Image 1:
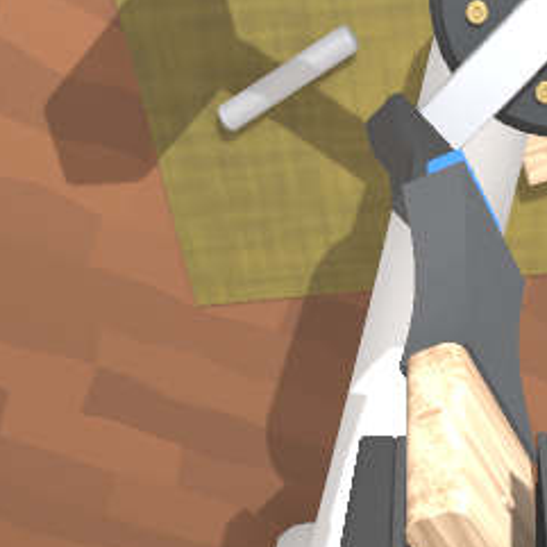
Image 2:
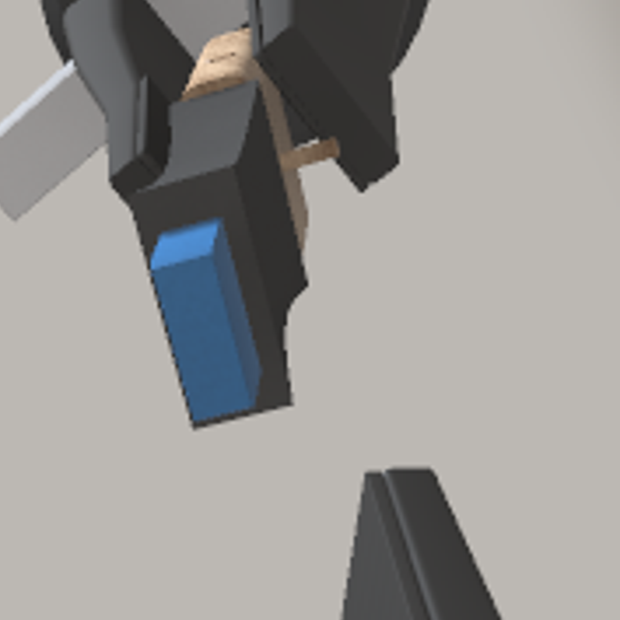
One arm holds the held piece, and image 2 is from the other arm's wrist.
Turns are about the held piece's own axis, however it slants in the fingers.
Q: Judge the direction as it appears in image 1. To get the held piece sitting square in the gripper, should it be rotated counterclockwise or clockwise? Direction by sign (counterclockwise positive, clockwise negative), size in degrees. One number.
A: -24
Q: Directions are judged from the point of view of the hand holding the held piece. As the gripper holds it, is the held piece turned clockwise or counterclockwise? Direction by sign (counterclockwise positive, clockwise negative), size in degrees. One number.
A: 24
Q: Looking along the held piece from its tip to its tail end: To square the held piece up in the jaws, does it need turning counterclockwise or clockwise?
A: Counterclockwise
